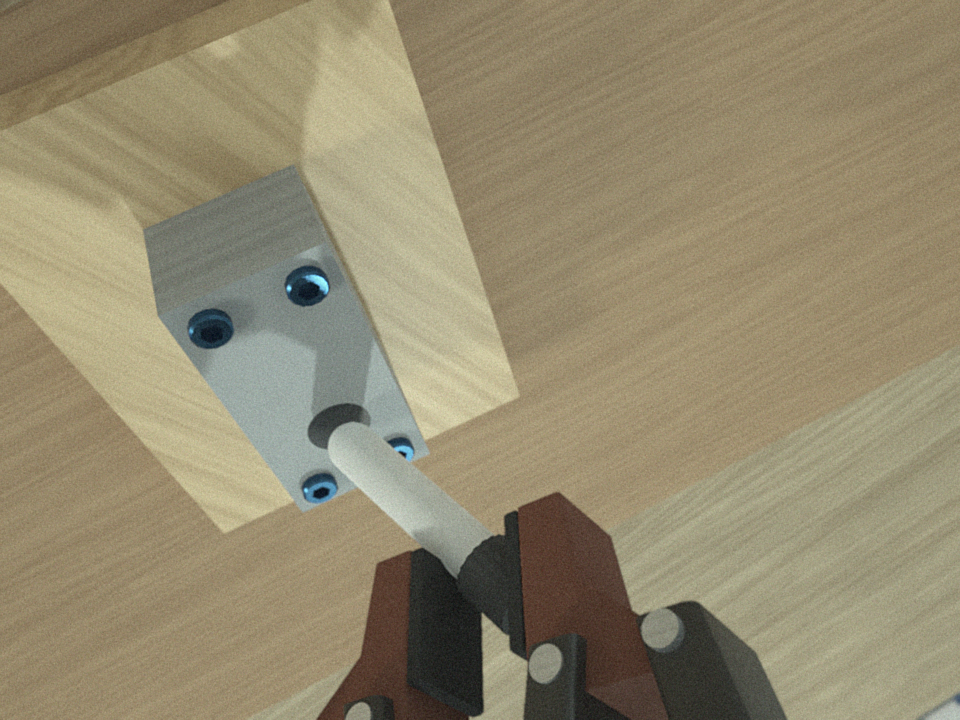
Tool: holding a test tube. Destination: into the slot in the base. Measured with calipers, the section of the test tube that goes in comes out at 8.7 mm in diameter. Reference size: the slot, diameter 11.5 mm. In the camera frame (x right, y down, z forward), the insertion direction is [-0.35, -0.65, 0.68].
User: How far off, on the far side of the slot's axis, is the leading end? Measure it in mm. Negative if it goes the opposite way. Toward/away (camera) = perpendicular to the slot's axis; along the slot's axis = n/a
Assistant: 0

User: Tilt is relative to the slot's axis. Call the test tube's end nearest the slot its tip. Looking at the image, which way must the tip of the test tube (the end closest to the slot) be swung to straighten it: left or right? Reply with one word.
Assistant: right

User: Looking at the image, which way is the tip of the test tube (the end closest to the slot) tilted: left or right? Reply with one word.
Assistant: left
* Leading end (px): [339, 434]
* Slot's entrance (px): [339, 426]
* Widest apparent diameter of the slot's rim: 65 px
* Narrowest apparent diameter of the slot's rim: 43 px
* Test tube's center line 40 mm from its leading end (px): [490, 570]
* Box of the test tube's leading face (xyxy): [329, 425, 348, 444]
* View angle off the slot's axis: 48°
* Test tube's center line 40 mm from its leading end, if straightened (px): [406, 627]
